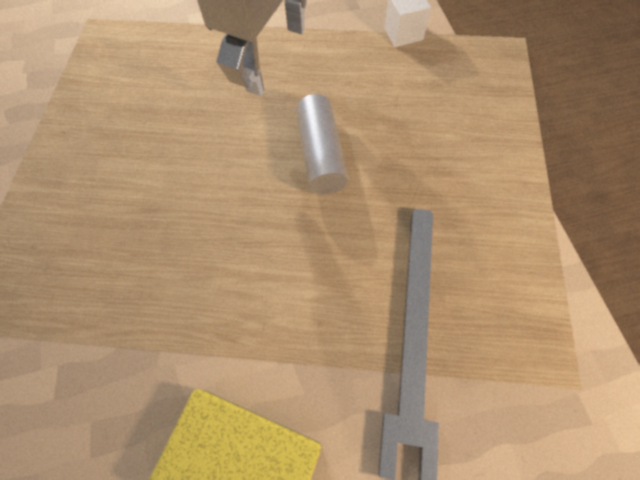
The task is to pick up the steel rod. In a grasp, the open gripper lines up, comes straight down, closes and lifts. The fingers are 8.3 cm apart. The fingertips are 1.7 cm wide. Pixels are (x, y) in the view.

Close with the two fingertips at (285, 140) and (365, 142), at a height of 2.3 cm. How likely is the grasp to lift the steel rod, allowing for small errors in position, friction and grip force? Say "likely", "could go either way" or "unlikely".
could go either way
